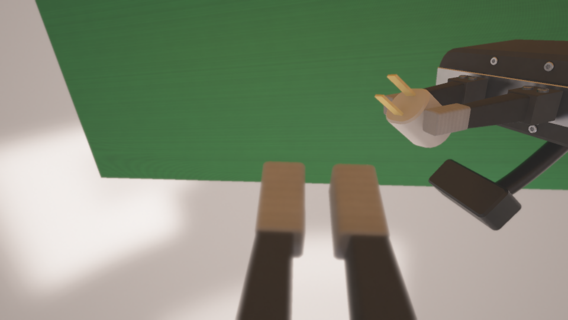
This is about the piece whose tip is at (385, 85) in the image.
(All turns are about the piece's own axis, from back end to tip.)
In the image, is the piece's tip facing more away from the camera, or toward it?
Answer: toward
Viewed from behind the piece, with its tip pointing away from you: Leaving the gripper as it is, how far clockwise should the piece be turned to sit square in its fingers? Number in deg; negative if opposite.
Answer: -10
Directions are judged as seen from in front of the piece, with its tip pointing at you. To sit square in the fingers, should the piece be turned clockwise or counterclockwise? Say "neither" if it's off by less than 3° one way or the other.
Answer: clockwise
